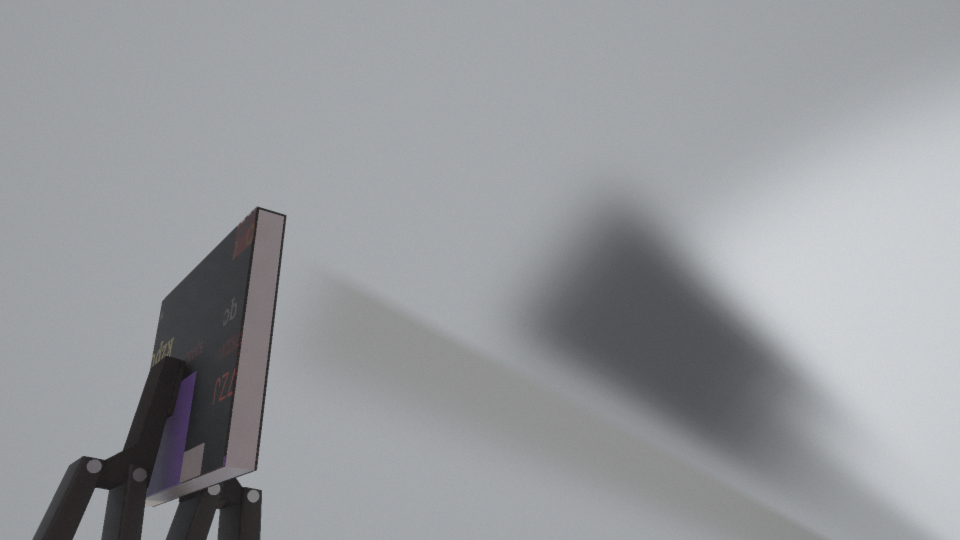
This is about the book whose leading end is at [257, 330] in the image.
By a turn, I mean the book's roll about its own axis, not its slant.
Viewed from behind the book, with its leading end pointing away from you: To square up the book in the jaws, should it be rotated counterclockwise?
yes
